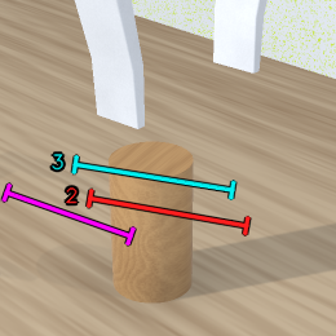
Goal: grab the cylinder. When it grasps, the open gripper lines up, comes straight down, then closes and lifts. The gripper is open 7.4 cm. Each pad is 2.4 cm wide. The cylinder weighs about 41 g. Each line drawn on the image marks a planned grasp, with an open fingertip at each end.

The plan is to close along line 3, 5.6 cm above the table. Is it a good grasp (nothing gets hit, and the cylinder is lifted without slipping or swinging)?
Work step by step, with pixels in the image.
Open fingertips: (75, 164) and (232, 190)
Way in: clear.
The fingers overlap it by 0.7 cm from their tips.
Width at the pads: 3.6 cm
Once gripped, the pads press on it head-on.
Weight: about 41 g
Center of mass: (151, 222), 0.2 cm horizontally from the middle of where it's gripped
The pads can hold that.
Answer: Yes
